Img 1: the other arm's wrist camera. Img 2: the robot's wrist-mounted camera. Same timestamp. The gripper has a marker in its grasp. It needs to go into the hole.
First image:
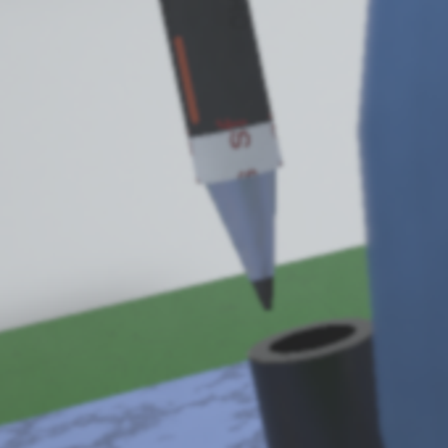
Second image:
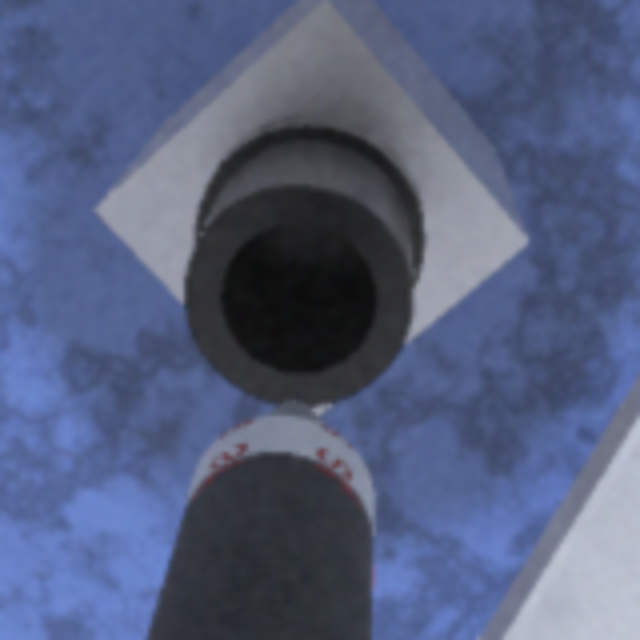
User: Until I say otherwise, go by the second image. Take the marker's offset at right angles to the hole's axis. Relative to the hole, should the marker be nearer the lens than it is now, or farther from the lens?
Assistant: Nearer
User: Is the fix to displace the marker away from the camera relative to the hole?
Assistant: No
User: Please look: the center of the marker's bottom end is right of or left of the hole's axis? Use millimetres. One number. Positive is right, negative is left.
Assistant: +2
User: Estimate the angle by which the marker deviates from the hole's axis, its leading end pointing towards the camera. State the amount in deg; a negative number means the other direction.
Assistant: 0
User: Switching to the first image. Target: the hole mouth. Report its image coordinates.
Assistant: (312, 338)
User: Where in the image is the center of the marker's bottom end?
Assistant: (268, 310)
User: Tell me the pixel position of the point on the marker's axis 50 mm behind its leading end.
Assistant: (220, 77)
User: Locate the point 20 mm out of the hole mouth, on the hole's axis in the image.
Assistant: (293, 244)
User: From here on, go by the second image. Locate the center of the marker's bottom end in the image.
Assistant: (297, 401)
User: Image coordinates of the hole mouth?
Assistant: (299, 300)
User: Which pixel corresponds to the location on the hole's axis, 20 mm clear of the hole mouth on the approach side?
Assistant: (289, 351)
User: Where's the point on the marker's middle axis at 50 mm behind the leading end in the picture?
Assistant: (268, 594)
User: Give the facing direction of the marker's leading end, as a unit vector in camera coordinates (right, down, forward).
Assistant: [-0.01, -0.39, 0.92]
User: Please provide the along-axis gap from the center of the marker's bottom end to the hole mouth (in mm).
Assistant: 6 mm
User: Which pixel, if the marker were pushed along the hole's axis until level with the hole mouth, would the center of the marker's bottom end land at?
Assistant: (300, 384)
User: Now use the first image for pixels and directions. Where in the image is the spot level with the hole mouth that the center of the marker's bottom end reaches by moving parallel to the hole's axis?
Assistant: (274, 338)
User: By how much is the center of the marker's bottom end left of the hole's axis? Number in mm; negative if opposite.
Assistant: +8
